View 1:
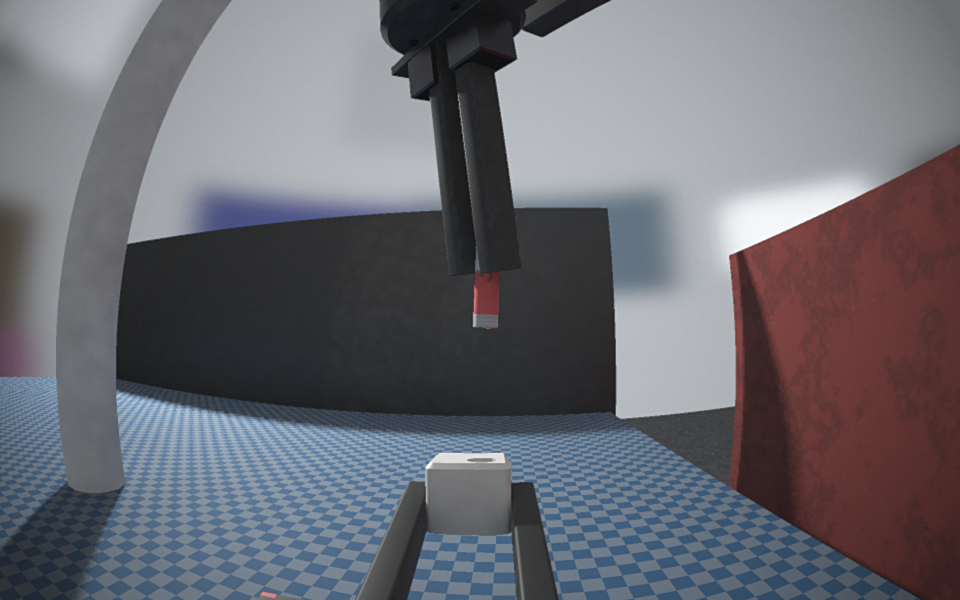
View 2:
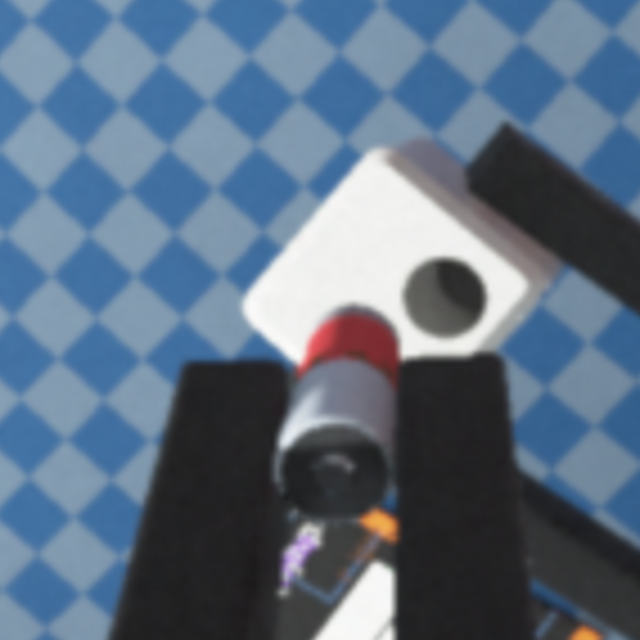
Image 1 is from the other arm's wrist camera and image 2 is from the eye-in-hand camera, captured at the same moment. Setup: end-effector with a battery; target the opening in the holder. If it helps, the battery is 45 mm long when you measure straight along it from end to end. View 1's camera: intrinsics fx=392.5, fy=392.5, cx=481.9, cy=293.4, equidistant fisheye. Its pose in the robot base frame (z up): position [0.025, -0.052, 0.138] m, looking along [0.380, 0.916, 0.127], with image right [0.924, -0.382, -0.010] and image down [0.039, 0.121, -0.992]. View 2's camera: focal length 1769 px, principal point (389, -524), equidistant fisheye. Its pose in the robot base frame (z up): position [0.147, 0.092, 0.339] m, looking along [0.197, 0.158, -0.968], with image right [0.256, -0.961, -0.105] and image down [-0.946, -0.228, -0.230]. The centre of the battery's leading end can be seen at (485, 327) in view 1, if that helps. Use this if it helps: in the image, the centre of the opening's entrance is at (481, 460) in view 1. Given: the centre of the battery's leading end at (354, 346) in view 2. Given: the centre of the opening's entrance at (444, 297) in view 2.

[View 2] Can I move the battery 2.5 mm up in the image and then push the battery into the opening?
Not yet. That move goes the wrong way. Tilt the battery's back end 11 deg left and 5 deg up in the image, pivoting on its tip. Move the battery 2.5 mm down in the image. Then guide it straight in.
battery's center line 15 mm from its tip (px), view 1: (486, 292)
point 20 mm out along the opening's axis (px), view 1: (481, 412)
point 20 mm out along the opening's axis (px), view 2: (417, 319)
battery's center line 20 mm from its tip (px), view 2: (346, 396)
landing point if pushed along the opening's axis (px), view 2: (445, 280)
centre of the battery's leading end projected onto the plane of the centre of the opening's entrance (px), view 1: (486, 459)
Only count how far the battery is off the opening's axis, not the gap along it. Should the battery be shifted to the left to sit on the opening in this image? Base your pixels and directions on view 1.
Yes
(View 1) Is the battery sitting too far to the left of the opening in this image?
No
